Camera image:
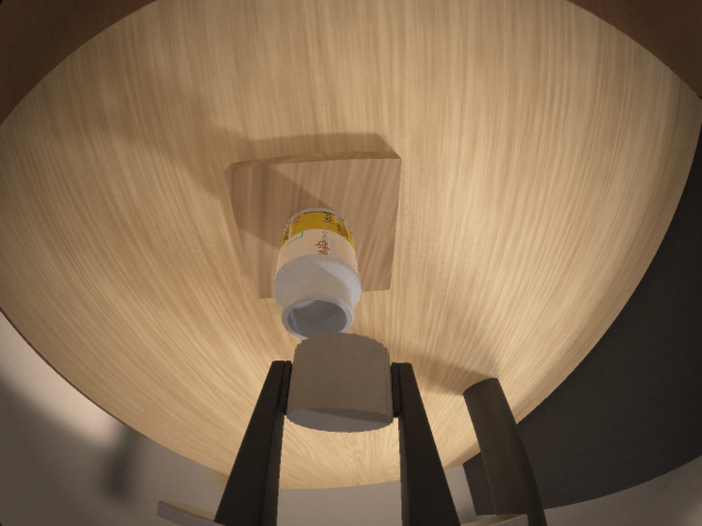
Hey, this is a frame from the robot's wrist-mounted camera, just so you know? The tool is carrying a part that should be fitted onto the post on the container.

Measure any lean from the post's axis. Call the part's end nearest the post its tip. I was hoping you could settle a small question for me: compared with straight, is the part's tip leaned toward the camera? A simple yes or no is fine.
Yes
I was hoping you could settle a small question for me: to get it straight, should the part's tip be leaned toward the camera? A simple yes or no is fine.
No
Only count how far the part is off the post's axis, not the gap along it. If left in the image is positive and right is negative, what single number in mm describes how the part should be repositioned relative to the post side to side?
+9 mm
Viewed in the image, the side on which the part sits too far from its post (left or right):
Right
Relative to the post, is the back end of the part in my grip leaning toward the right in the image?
No
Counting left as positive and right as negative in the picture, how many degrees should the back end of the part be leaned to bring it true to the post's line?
-6°
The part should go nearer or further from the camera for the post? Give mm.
Nearer, 2 mm.
